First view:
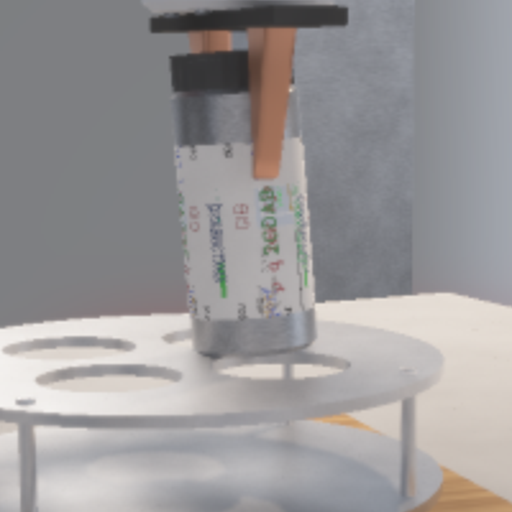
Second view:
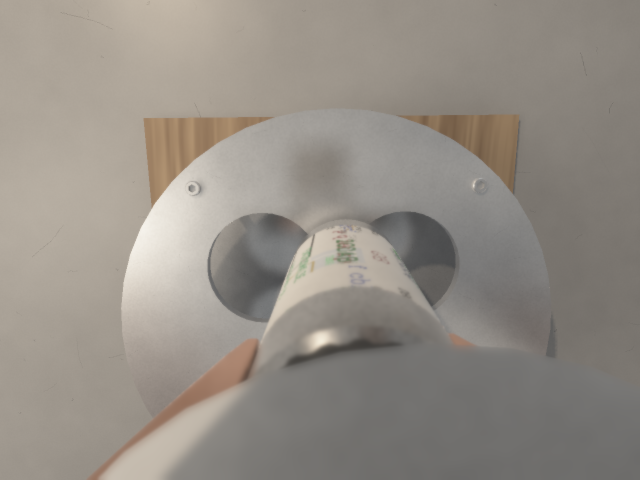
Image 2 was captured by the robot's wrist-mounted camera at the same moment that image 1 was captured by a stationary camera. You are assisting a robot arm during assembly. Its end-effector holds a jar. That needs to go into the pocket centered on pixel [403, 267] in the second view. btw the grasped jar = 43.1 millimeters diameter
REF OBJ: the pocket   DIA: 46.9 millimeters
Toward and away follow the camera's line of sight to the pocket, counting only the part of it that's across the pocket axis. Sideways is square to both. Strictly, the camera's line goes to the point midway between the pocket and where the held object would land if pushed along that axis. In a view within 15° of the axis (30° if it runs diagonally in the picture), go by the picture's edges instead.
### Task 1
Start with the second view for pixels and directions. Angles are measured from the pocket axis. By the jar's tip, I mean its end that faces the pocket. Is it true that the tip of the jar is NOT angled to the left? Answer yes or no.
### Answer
yes
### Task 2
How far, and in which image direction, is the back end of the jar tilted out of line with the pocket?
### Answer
4° to the left
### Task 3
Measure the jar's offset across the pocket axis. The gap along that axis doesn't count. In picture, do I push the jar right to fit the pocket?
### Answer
Yes
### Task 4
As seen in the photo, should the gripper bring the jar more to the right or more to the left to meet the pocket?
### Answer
It should bring it more to the right.
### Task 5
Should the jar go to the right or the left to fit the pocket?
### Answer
It should go to the right.
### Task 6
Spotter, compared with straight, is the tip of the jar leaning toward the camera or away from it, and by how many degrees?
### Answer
Toward the camera, 2°
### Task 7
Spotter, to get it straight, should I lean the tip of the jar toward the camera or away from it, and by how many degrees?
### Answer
Away from the camera, 2°
